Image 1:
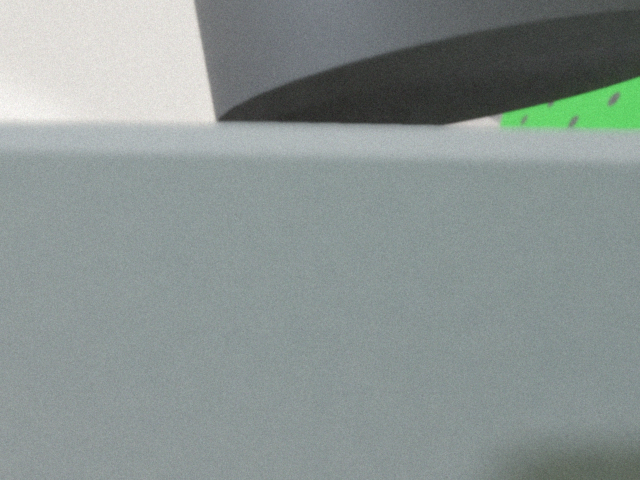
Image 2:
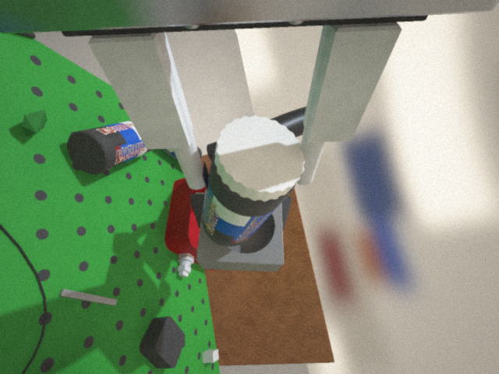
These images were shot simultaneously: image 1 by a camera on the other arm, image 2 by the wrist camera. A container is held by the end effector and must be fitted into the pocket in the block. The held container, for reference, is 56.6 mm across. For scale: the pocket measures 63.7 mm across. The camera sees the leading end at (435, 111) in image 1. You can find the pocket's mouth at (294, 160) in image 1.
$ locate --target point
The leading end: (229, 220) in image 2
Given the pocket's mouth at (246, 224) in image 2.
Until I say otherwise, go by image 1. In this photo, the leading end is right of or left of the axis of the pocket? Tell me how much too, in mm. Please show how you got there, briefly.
Leading end at (435, 111), pocket at (294, 160)
Gap along the axis ≈ 6.6 mm
Pushed straight in, it lands at (433, 162)
Its miss has a component of 138.8 px right
Scale that way ≈ 7.45 px/mm
Offset = 138.8 / 7.45 = 18.6 mm
=> Right, 18.6 mm

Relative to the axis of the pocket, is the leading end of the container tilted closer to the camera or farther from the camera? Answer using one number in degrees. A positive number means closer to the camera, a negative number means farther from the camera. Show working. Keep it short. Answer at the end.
Leading end at (435, 111)
10 mm back along its center line: (425, 33)
If it were straight, that would be at (440, 31)
The difference has a component of 0.3 px farther from the camera
At about 2.53 px/mm, that's 0.3 / 2.53 = 0.1 mm
Its tail end leans asin(0.1 / 10) = 1° that way, so its leading end points closer to the camera
=> +1

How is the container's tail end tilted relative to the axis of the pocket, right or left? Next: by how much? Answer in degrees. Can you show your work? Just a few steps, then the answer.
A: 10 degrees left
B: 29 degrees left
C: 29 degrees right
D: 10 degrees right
Leading end at (435, 111)
10 mm back along its center line: (425, 33)
If it were straight, that would be at (440, 31)
The difference has a component of 14.3 px left
At about 7.9 px/mm, that's 14.3 / 7.9 = 1.8 mm
Its tail end leans asin(1.8 / 10) = 10° that way, so its leading end points right
=> A
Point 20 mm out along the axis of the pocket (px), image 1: (296, 4)
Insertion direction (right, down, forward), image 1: [-0.02, 0.99, 0.14]
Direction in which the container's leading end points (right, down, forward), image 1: [0.16, 0.98, 0.11]
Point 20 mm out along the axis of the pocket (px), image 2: (246, 217)
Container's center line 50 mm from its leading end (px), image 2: (237, 202)
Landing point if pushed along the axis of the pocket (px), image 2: (229, 222)
